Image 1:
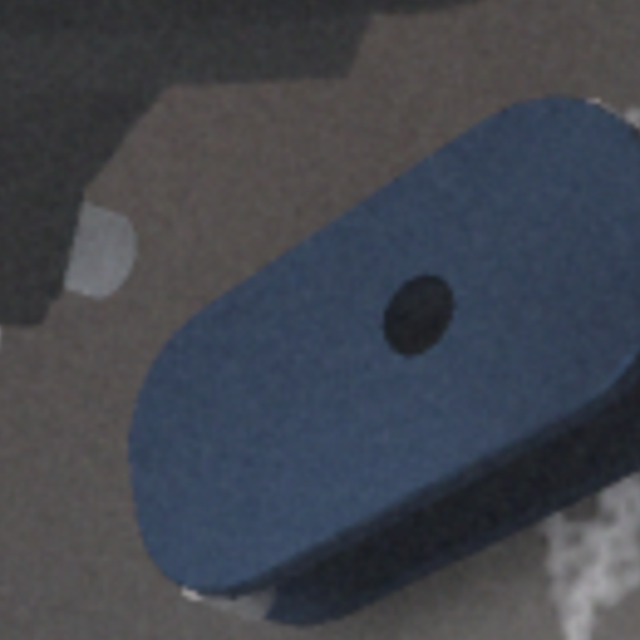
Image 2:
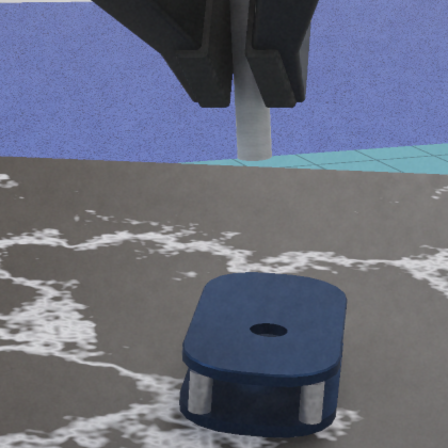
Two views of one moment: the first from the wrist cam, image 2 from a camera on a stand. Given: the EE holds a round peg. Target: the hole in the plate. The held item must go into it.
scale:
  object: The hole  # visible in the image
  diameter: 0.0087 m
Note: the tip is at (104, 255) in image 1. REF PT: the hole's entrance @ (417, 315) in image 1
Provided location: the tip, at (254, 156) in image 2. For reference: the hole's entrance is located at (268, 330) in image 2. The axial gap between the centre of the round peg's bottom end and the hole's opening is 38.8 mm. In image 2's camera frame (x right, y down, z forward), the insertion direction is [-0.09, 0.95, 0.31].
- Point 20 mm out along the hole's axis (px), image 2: (274, 246)
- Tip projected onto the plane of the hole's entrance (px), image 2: (243, 319)

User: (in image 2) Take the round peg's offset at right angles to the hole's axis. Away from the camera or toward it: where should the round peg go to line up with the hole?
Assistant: Toward it
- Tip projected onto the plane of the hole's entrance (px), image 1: (389, 390)
